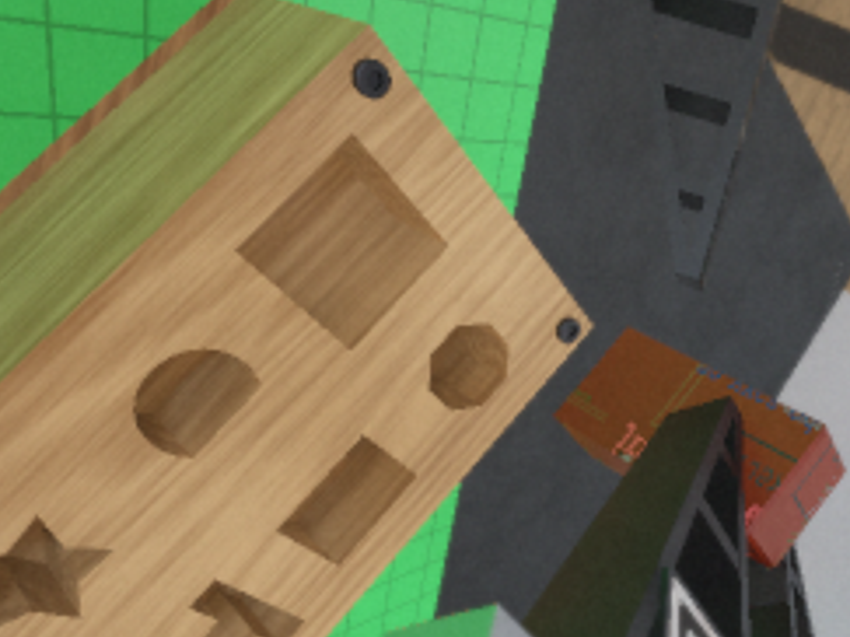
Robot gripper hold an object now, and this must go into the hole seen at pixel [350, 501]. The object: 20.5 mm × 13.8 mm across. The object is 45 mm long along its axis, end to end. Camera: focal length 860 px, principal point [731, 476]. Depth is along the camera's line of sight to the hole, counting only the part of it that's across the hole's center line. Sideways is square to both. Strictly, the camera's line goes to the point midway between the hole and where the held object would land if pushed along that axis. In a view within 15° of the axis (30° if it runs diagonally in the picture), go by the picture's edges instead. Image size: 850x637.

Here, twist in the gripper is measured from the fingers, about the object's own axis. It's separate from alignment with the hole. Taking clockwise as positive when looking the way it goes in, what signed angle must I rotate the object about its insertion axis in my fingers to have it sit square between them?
8°

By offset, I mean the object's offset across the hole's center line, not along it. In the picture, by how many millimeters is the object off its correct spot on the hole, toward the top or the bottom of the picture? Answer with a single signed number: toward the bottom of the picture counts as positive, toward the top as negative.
-44 mm
